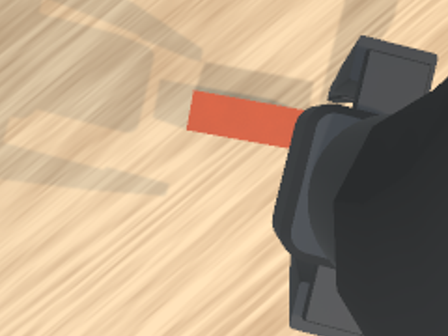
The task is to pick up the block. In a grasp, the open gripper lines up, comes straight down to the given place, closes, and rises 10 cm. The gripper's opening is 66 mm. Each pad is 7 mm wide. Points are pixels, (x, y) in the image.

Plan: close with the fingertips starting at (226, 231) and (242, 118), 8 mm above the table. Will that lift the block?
No.
